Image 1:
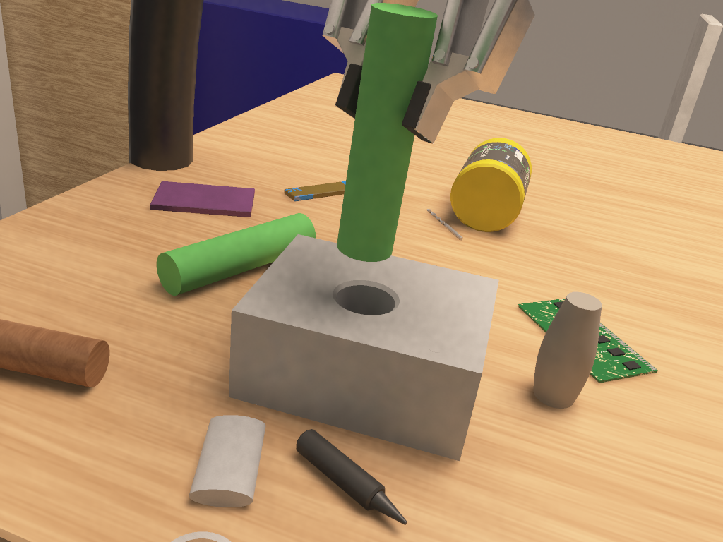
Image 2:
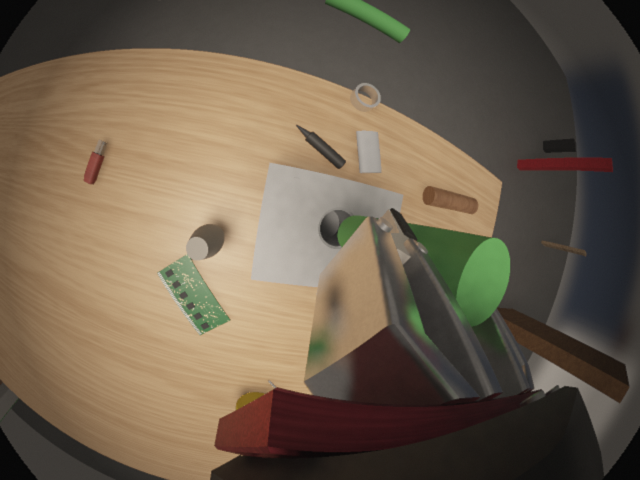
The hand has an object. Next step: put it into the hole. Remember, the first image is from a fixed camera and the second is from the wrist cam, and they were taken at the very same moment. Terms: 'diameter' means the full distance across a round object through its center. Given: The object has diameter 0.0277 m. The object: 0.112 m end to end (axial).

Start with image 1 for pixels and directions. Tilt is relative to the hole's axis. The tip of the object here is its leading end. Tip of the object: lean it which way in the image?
Right
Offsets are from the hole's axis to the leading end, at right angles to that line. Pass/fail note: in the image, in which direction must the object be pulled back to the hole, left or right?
Right
